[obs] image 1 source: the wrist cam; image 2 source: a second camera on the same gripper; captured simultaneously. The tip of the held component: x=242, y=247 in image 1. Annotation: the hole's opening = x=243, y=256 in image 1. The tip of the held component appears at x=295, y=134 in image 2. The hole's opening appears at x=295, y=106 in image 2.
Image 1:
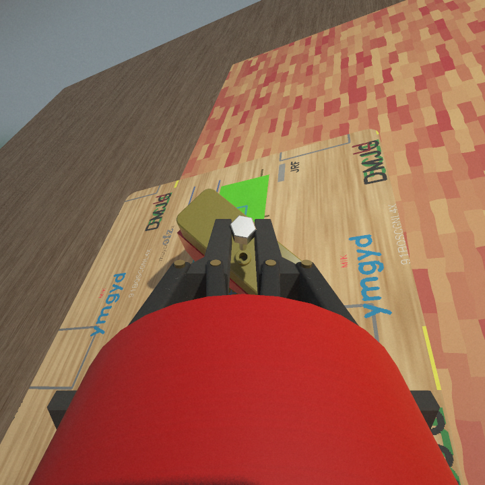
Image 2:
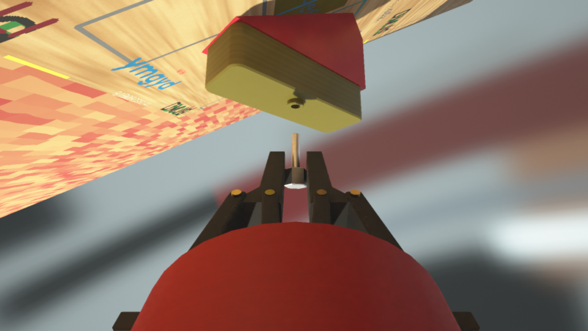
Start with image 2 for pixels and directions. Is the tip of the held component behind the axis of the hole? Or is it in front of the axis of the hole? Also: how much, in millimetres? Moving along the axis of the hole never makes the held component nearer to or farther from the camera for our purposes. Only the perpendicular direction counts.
0 mm
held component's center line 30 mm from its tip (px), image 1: x=243, y=228
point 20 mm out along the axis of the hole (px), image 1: x=243, y=246
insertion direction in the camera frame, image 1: [0.00, 0.35, 0.94]
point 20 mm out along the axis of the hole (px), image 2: x=295, y=136
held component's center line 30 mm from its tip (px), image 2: x=295, y=181
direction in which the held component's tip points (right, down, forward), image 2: [0.00, -0.97, 0.24]
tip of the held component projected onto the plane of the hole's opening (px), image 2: x=295, y=106
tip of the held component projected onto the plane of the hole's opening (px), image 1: x=242, y=256
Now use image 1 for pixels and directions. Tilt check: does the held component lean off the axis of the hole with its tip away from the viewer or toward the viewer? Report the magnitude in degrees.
0 degrees
